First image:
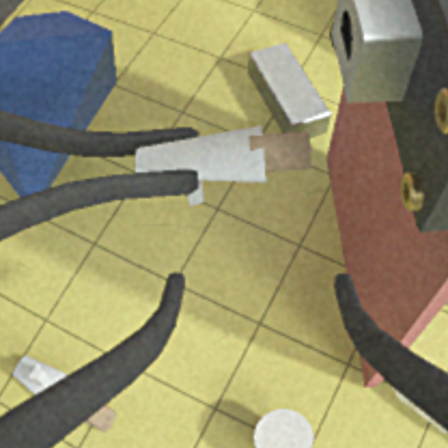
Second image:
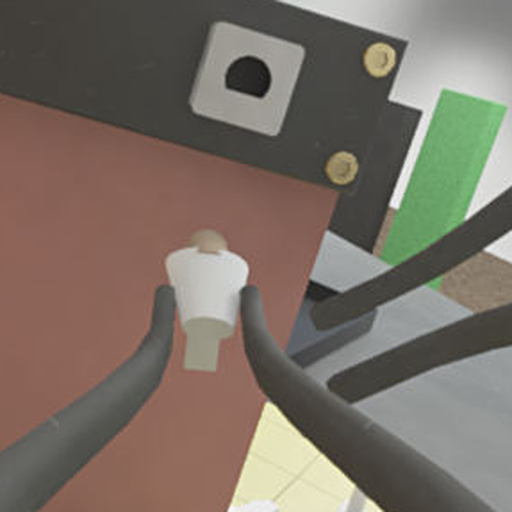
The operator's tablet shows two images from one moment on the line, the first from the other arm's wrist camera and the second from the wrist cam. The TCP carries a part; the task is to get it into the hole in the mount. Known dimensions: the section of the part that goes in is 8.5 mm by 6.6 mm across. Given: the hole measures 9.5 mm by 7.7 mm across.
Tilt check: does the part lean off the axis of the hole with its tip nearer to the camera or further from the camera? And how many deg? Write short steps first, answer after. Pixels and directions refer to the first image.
If it were straight, the part would be seen about 80° from end-on
It's seen about 86° from end-on
Its rear end leans 86 - 80 = 6° further from the camera, so its tip points nearer to the camera
=> Nearer, 6°
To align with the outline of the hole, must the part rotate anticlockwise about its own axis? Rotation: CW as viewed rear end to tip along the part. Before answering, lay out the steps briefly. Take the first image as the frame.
Across its tip, its midline runs from (308, 138) to (311, 163)
Matched to the hole, that would run from (308, 135) to (311, 165)
So it's rolled about 11° anticlockwise
=> No
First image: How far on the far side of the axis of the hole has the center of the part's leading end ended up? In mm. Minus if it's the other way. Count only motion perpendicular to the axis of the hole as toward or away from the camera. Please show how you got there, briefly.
Tip at (309, 150), hole at (346, 35)
Gap along the axis ≈ 3.3 mm
Pushed straight in, it lands at (324, 149)
Its miss has a component of 27.3 px further from the camera
Scale that way ≈ 1.03 px/mm
Offset = 27.3 / 1.03 = 26.5 mm
=> 26.5
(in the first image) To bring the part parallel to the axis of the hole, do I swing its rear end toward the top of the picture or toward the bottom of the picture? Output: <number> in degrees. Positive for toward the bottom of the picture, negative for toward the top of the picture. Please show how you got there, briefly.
Tip at (309, 150)
30 mm back along its center line: (175, 160)
If it were straight, that would be at (174, 158)
The difference has a component of 2.3 px toward the bottom of the picture
At about 4.5 px/mm, that's 2.3 / 4.5 = 0.5 mm
Its rear end leans asin(0.5 / 30) = 1° that way, so its tip points toward the top of the picture
=> -1
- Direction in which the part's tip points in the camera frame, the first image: [1.00, -0.07, -0.03]
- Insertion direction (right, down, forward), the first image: [1.00, -0.07, 0.06]
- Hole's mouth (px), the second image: (248, 79)
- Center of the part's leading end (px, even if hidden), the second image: (206, 248)
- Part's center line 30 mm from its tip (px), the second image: (207, 307)
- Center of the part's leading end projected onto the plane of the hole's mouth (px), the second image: (205, 244)
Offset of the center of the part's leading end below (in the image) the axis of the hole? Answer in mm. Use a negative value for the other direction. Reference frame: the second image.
33.9
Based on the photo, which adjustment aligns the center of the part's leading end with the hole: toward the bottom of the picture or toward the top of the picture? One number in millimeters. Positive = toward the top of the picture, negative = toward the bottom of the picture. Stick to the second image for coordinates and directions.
33.9
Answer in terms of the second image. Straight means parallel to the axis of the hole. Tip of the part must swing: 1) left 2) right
1
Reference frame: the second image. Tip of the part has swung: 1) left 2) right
2
